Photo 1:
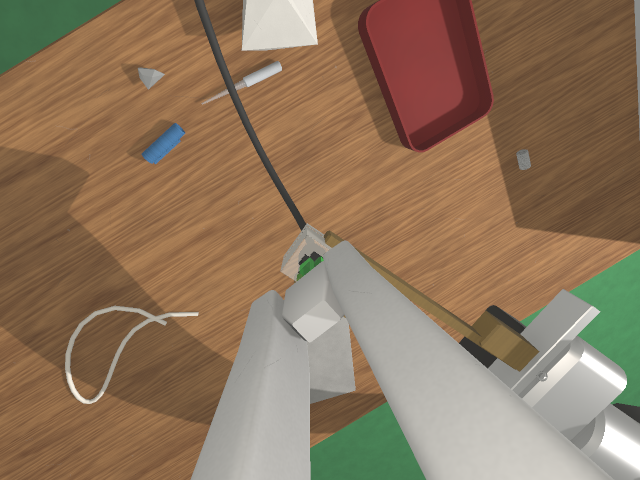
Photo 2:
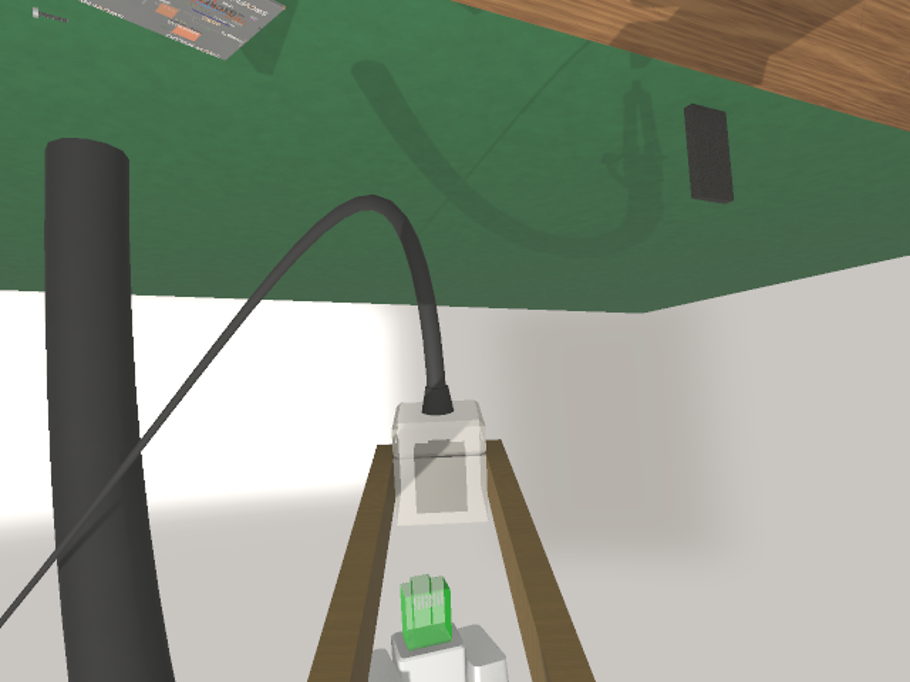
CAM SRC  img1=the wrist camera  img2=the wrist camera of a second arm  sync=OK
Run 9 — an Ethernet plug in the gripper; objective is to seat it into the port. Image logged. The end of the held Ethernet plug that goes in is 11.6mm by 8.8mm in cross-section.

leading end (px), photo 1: (314, 271)
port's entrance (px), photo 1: (312, 266)
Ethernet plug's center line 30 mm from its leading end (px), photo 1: (315, 307)
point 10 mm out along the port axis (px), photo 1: (312, 274)
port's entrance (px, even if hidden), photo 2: (441, 506)
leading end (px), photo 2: (424, 585)
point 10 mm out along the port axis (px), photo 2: (443, 544)
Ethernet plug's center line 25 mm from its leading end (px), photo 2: (429, 673)
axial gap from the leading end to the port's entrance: 22.6 mm
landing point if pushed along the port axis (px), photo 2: (420, 502)
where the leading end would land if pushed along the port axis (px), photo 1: (313, 253)
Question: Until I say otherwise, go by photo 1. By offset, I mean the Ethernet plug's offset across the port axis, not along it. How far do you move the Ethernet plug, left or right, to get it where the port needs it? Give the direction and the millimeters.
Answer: 0.8 mm left
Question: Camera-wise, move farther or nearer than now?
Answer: Farther
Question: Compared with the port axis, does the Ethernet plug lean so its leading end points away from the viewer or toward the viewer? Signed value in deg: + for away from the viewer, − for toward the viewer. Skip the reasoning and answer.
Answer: 0
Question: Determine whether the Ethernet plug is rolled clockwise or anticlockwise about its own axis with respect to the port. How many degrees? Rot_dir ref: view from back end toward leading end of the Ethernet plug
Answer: clockwise, 15°
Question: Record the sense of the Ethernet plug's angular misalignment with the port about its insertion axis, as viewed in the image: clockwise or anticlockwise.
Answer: clockwise
